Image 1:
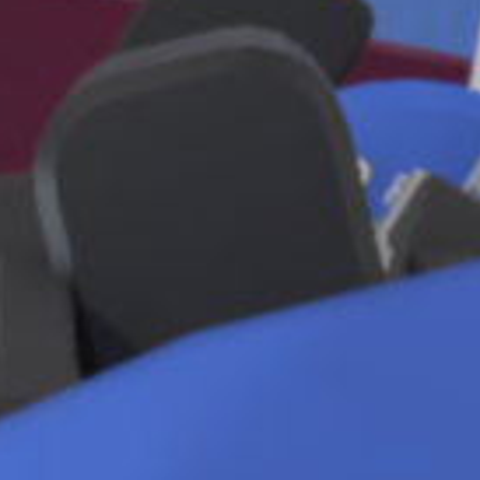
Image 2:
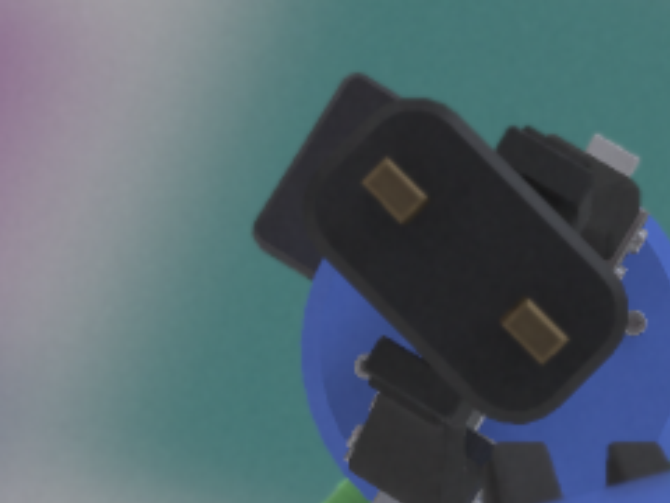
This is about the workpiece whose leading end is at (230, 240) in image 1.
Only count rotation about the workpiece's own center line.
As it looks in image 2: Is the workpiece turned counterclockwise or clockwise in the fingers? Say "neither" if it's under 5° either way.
clockwise

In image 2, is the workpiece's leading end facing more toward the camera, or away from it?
toward

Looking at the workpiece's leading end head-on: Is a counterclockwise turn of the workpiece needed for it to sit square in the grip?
yes
